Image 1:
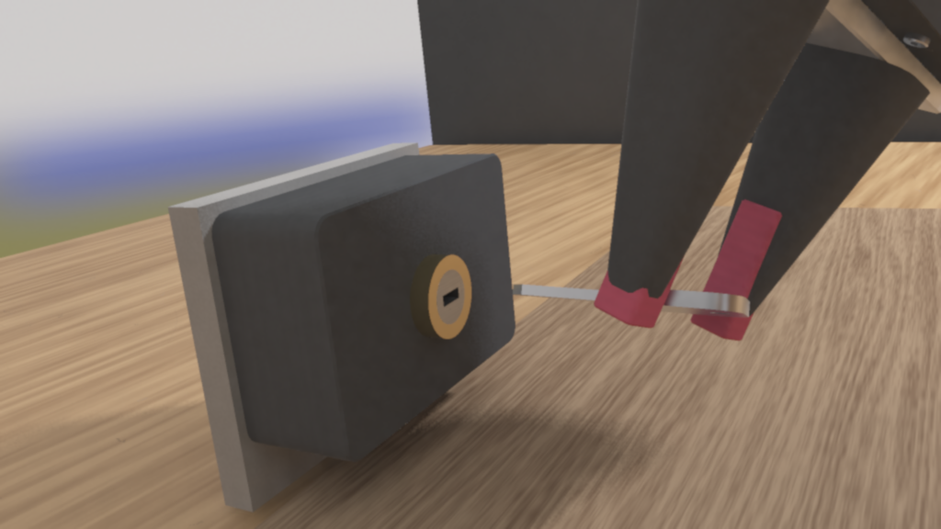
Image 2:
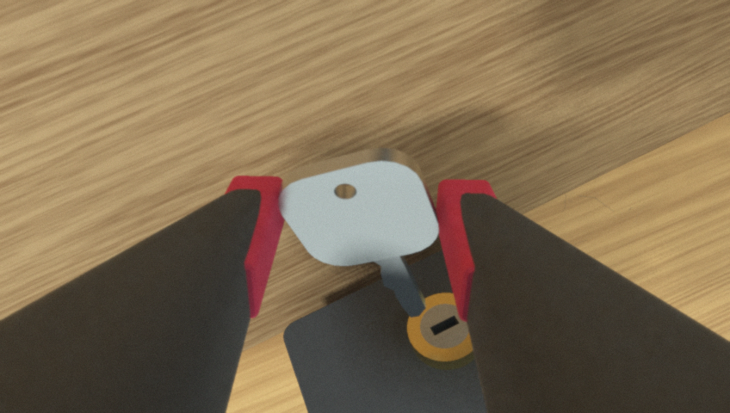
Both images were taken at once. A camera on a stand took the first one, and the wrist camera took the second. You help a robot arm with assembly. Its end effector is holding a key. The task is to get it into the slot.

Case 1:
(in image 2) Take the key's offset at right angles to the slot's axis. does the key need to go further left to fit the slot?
no
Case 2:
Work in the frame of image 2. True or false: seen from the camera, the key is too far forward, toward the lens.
True
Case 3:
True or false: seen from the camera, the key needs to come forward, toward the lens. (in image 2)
False
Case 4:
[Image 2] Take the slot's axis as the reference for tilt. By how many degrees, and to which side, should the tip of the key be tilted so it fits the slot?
7° to the left
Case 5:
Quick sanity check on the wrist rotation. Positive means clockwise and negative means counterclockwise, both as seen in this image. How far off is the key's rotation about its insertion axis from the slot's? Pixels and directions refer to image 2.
23°
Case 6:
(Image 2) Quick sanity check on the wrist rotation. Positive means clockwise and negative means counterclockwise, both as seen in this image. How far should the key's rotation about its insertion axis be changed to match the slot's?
-23°
